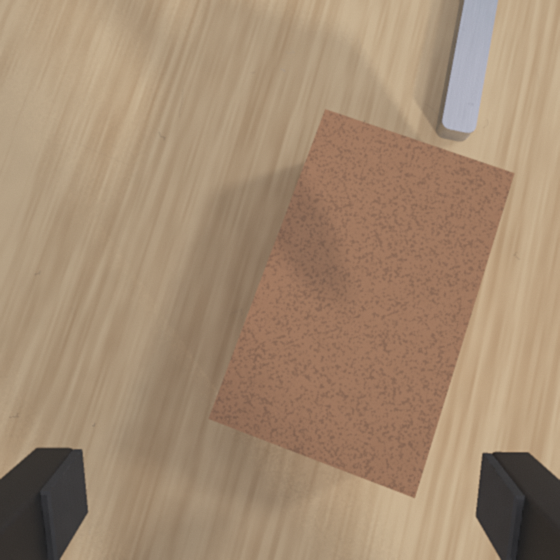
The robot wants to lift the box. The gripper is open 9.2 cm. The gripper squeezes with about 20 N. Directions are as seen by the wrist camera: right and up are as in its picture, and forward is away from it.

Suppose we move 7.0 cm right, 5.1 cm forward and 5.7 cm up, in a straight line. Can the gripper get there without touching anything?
No
